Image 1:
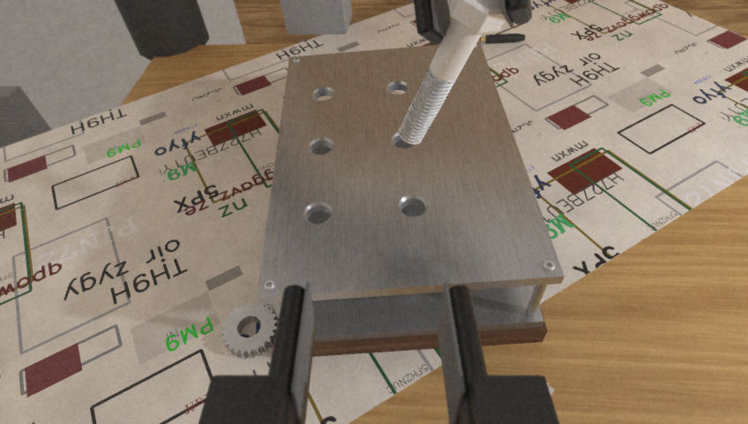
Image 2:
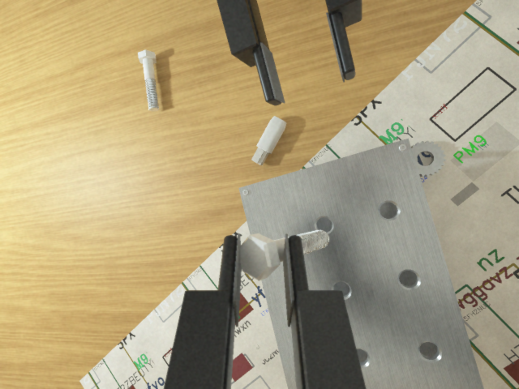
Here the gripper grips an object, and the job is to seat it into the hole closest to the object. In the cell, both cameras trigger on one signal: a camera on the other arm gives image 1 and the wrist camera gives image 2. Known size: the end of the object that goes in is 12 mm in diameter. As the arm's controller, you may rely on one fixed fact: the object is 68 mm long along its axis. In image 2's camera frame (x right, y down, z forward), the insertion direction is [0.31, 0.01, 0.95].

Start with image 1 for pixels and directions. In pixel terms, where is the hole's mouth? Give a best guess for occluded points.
(412, 205)

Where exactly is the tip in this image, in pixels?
(410, 135)

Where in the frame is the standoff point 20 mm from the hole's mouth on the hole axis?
(412, 178)

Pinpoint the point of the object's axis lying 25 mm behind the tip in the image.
(432, 92)

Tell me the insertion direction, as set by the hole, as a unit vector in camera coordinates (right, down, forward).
[0.07, 0.64, 0.76]

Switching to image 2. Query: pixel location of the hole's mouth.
(323, 225)

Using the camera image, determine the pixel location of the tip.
(321, 238)

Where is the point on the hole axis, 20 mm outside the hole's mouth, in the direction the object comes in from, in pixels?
(321, 228)

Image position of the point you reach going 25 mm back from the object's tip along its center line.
(300, 244)

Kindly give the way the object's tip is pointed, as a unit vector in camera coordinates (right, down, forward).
[0.64, -0.01, 0.77]

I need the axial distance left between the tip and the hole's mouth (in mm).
42.3

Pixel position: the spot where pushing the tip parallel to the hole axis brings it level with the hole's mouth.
(326, 231)

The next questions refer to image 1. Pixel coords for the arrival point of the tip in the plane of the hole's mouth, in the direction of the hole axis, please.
(410, 198)

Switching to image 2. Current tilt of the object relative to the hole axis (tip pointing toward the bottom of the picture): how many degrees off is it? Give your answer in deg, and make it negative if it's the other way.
-1

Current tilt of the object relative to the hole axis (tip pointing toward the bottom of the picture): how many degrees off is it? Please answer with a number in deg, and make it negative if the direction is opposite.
-1

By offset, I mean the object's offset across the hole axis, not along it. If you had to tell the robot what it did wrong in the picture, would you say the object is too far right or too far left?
I'd say it's too far right.

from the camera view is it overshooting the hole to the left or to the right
to the right

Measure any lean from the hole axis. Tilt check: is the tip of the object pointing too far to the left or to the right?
right

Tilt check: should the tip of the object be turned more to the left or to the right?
left

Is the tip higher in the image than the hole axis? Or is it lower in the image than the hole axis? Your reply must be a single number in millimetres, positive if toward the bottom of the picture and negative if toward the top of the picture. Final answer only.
+4.5
